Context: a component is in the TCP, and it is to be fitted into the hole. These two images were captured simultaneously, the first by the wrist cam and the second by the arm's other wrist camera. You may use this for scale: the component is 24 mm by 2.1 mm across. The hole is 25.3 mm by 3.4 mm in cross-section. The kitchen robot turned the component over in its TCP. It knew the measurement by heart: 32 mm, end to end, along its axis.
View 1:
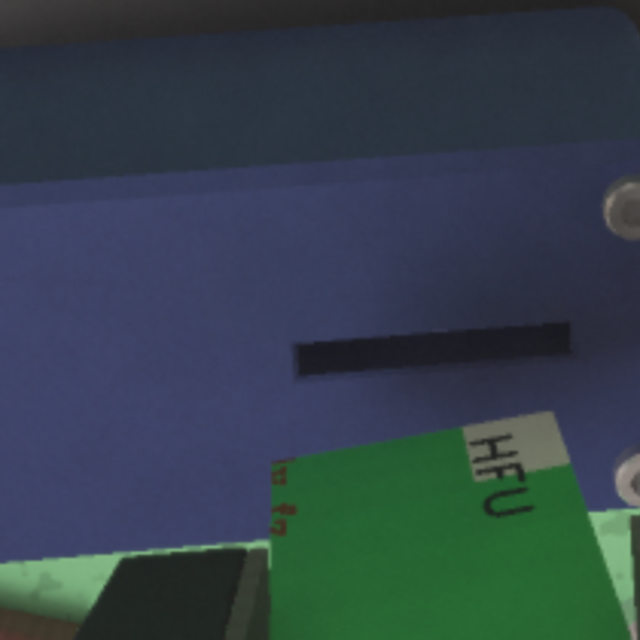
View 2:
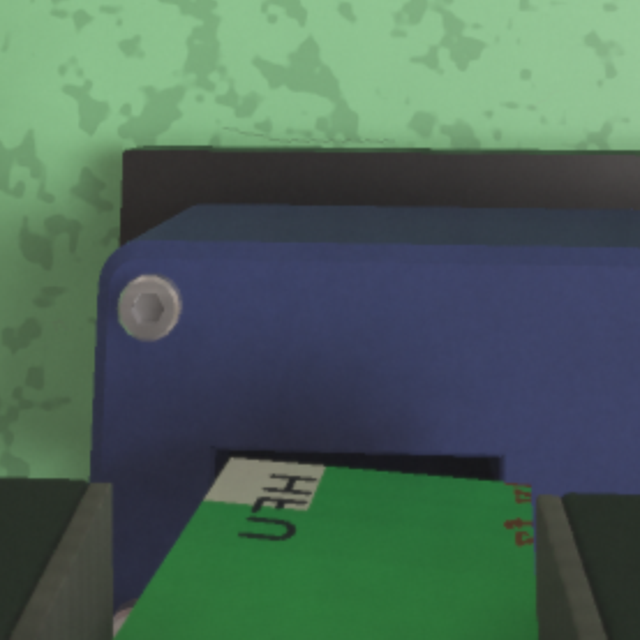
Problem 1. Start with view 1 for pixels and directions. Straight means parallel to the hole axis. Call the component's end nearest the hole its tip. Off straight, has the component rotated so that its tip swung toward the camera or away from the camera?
Away from the camera

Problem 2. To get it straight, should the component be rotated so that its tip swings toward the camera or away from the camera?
Toward the camera

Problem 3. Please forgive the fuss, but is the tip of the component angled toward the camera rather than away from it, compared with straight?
No

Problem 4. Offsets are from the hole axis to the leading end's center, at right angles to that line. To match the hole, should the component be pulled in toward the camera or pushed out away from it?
Pulled in

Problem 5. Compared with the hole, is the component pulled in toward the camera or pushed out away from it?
Pushed out

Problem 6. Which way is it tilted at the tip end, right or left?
left

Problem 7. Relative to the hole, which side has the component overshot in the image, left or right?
Left

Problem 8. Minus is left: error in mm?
-1.5 mm

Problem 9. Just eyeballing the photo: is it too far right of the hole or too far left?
It's too far left.
